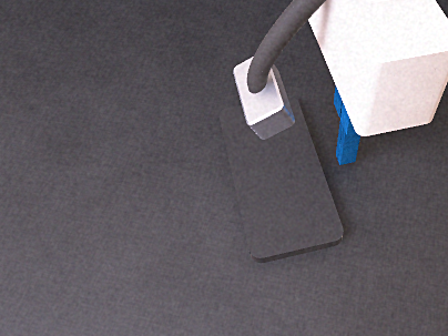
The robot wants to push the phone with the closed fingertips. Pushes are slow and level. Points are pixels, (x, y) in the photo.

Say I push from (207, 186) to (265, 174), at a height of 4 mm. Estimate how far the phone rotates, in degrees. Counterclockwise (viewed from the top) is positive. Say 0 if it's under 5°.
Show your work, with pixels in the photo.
In the photo, it goes mostly right.
The center of mass is at (276, 171).
The push's line passes through the center of mass.
Pushing right, through the center of mass, slides it with almost no turn.
Answer: 0
